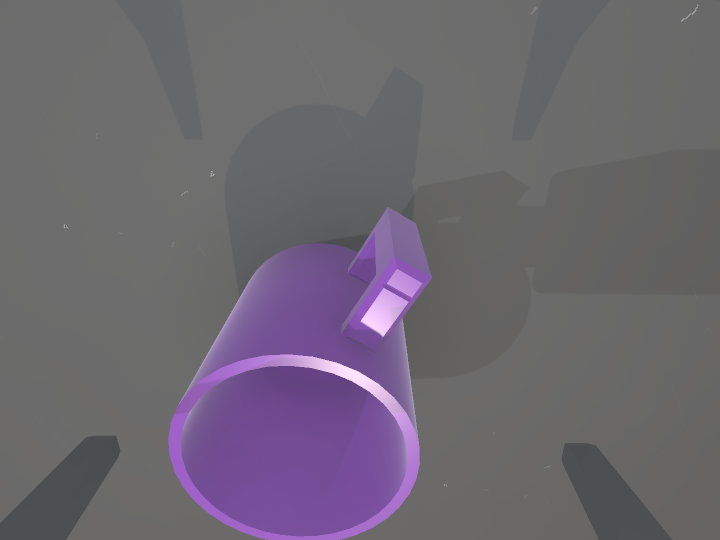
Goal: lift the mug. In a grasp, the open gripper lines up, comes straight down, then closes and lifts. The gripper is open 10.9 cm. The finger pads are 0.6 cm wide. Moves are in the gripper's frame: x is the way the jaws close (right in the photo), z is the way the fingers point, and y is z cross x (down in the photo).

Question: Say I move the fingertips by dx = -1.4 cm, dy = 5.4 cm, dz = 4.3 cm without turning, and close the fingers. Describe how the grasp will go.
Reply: A finger catches its edge, and pushes it aside.

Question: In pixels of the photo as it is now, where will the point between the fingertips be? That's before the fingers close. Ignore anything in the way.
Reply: [310, 468]
